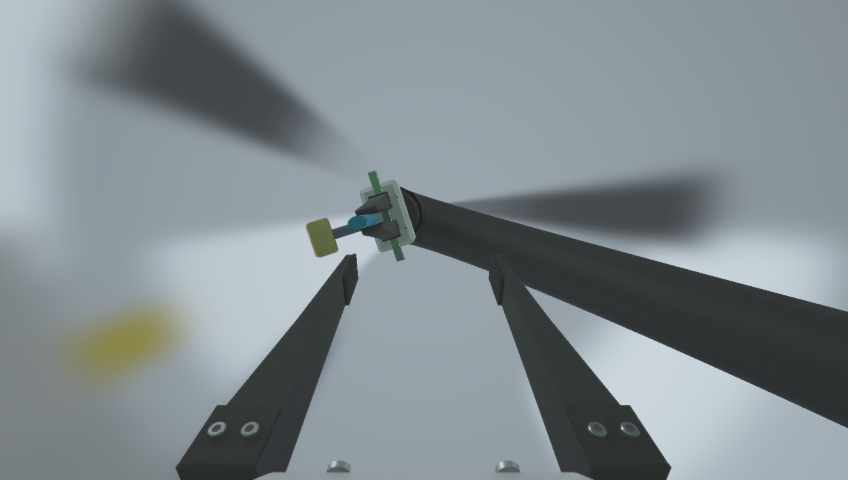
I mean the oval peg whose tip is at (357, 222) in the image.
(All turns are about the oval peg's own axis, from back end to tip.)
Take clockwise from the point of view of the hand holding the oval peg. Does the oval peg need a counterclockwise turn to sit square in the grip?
No
